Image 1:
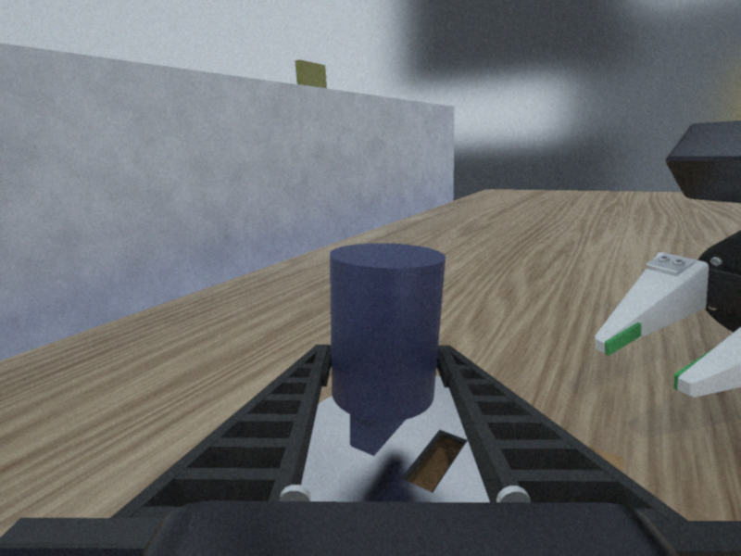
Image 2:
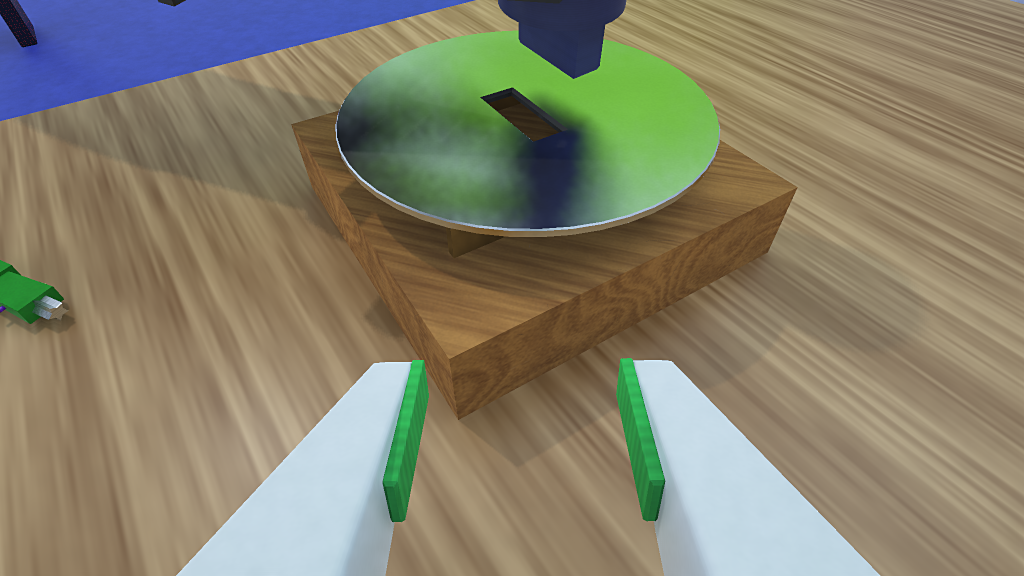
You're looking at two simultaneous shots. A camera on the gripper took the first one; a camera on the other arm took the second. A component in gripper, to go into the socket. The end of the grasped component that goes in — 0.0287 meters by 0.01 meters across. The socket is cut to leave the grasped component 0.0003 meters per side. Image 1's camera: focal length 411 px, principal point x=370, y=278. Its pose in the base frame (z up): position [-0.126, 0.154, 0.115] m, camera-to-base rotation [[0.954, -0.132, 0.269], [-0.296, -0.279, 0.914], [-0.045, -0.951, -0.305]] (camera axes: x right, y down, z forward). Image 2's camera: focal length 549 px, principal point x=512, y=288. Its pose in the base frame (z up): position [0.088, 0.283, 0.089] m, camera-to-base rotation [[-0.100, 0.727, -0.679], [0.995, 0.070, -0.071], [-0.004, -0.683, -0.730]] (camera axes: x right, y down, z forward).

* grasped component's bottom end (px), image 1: x=381, y=431
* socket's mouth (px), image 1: x=436, y=458
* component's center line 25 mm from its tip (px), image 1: x=383, y=371
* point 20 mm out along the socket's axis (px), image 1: x=436, y=413
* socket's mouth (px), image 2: x=522, y=112
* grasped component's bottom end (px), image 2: x=557, y=55
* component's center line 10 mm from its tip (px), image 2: x=559, y=24
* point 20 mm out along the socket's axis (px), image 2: x=522, y=48
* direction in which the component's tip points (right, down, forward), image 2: [0.00, 0.63, 0.78]
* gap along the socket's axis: 10.2 mm
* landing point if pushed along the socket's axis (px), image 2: x=555, y=85
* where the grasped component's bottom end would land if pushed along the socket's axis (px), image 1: x=382, y=453
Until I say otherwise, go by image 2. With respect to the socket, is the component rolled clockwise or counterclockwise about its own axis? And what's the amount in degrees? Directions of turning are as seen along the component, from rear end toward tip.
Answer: counterclockwise, 4°
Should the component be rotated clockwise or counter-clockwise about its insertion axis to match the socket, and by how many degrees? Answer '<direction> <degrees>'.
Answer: clockwise 4
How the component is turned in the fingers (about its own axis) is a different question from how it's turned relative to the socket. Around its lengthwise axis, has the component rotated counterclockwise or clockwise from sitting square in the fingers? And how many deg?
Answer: clockwise, 31°
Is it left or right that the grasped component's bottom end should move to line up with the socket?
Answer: left
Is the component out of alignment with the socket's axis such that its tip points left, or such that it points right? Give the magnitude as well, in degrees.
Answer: left, 1°
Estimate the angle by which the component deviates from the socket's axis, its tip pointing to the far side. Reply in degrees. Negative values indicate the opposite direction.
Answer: 4
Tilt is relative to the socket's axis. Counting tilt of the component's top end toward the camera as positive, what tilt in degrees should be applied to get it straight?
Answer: -4°
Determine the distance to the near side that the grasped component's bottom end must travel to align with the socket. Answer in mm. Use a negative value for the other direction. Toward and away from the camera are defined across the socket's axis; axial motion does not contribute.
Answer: 17.9
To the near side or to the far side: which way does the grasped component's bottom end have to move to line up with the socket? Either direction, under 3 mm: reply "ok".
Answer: near side
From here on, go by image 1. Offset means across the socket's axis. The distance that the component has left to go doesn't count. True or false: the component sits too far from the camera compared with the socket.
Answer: True
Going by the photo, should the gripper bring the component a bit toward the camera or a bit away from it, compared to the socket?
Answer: A bit toward the camera, 2.2 mm.
